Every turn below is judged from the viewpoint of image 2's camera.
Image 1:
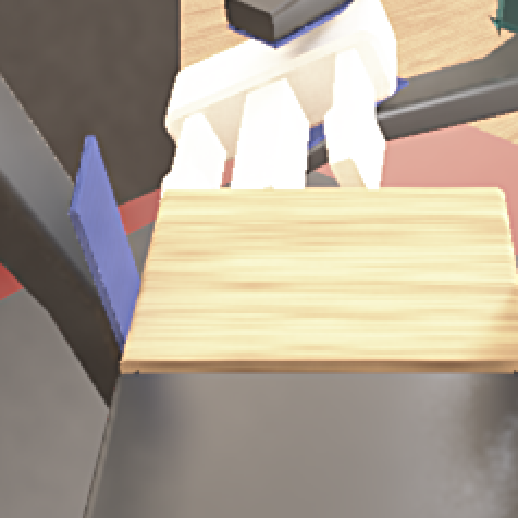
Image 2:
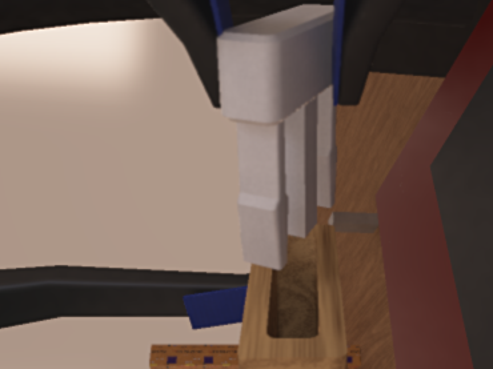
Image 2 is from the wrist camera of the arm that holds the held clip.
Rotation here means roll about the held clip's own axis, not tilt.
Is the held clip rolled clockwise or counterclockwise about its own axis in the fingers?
clockwise
